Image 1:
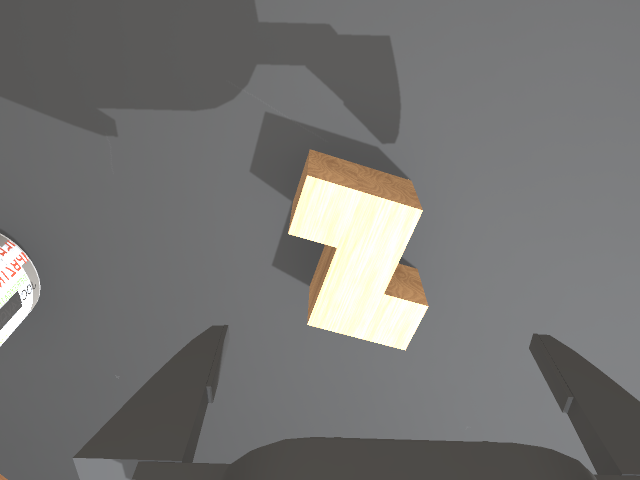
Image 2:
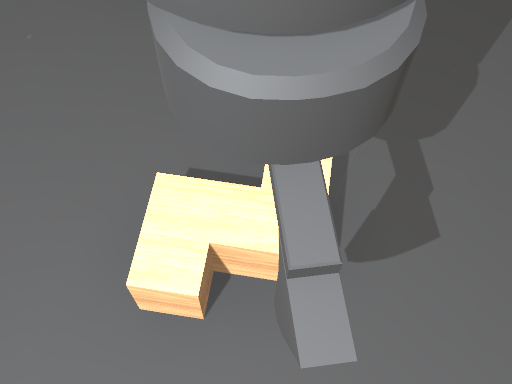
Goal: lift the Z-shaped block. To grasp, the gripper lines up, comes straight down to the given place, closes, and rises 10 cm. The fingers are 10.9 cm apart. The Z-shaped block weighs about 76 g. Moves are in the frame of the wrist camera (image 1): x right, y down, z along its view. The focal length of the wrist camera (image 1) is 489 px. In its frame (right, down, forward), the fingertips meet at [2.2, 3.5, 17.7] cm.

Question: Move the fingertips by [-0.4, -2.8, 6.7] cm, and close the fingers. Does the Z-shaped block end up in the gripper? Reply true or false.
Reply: true

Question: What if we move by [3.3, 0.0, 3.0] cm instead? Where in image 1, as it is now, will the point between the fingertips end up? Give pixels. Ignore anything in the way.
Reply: [450, 322]

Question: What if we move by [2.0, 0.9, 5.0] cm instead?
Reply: [409, 335]

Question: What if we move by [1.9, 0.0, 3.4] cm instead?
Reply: [415, 320]

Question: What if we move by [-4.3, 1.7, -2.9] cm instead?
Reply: [249, 410]
